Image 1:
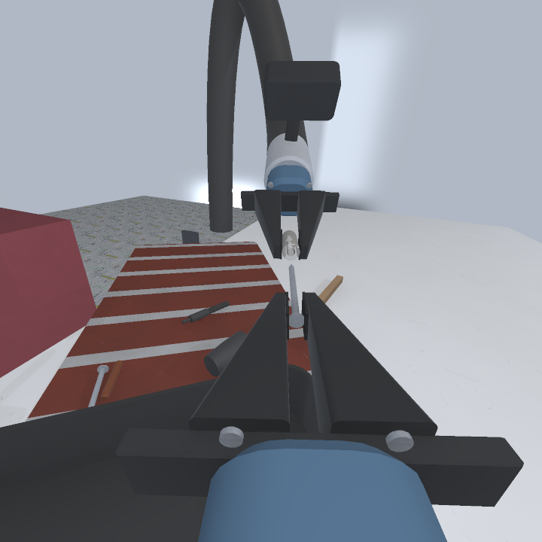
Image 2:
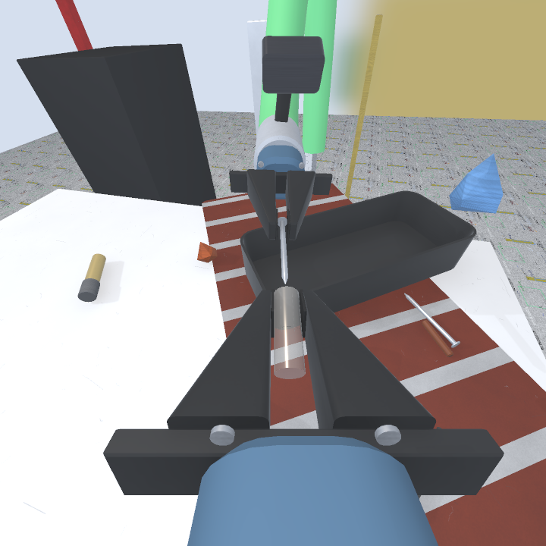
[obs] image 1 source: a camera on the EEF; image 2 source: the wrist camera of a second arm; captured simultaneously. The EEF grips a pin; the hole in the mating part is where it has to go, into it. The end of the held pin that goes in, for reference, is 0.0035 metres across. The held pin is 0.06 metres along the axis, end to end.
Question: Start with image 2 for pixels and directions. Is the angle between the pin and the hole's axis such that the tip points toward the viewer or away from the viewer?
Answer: Toward
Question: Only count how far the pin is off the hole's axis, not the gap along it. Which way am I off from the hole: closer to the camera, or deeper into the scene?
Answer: Deeper into the scene.
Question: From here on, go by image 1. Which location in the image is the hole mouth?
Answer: (291, 252)
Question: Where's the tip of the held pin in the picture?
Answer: (291, 264)
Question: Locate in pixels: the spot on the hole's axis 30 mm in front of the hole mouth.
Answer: (292, 268)
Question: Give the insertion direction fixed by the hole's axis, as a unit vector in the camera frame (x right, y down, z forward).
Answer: [0.04, -0.38, 0.92]
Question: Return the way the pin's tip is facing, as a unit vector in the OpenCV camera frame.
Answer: [0.03, -0.44, 0.90]
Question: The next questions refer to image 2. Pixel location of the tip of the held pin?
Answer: (285, 283)
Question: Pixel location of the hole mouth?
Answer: (286, 293)
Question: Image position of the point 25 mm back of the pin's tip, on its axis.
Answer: (283, 253)
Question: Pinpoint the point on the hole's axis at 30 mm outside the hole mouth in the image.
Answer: (284, 251)
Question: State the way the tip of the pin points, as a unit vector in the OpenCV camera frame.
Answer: [0.00, 0.70, -0.71]
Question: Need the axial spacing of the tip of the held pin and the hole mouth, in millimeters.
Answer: 10.3 mm
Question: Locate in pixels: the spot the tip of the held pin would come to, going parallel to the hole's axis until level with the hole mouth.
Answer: (286, 299)
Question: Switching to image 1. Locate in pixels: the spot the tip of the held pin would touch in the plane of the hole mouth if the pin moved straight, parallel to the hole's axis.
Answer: (290, 259)
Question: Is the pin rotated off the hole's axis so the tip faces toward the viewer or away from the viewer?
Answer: Toward
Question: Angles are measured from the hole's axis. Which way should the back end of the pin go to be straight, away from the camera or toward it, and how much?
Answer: Toward the camera, 3.8 degrees.
